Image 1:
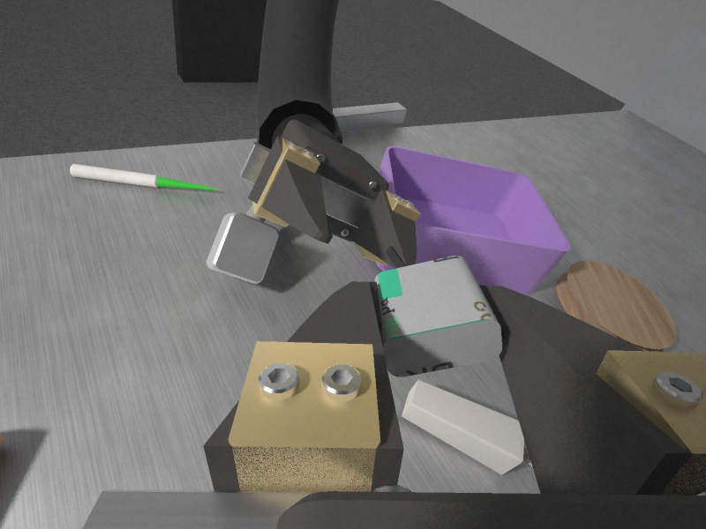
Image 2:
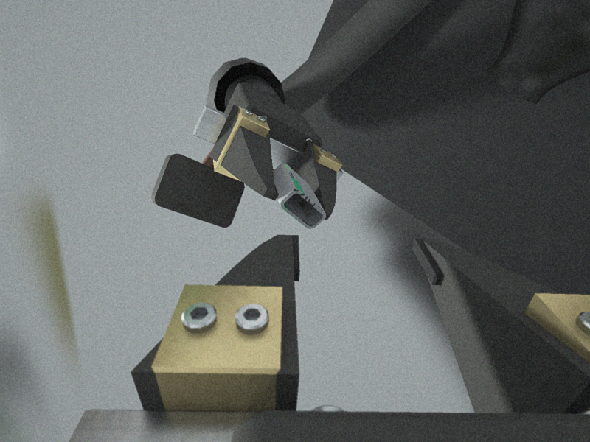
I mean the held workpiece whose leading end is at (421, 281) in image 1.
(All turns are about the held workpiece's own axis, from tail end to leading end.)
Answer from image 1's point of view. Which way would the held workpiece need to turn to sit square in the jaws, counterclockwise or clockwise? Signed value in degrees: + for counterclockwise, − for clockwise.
-17
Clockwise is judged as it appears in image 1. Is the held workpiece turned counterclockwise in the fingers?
yes
